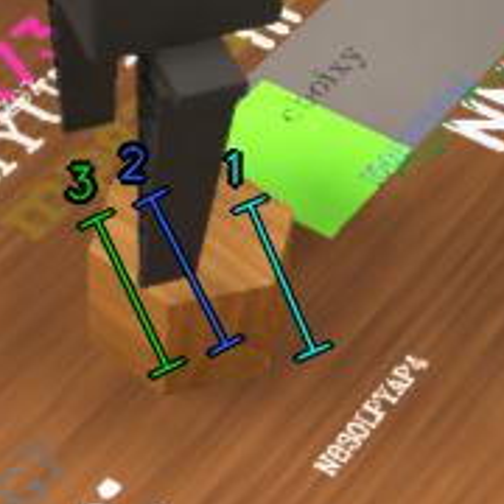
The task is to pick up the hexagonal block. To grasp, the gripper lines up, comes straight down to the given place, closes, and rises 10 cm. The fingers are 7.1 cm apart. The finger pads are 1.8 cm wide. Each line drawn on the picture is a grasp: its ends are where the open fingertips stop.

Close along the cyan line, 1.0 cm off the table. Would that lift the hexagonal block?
No
